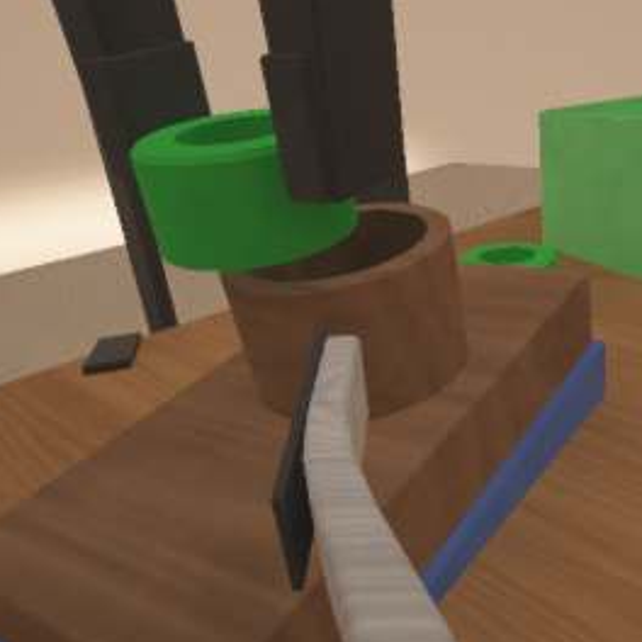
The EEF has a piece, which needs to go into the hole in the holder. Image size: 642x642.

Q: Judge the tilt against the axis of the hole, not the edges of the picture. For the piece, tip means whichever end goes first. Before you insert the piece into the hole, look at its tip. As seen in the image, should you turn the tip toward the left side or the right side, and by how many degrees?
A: The right side, 3.1 degrees
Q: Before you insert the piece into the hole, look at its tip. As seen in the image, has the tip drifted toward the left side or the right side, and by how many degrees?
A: The left side, 3.1 degrees
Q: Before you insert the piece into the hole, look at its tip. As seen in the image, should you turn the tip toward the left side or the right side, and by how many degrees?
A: The right side, 3.1 degrees
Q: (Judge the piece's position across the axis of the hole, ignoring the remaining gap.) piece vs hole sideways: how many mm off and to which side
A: 14.0 mm, left
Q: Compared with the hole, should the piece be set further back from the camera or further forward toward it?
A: Further back
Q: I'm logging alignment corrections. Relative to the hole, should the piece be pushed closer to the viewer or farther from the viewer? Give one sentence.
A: It should be pushed farther from the viewer.
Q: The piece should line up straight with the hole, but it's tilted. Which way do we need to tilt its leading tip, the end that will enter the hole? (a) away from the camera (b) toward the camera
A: b
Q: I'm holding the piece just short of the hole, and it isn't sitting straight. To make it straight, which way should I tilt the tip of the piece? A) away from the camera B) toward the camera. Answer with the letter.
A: B
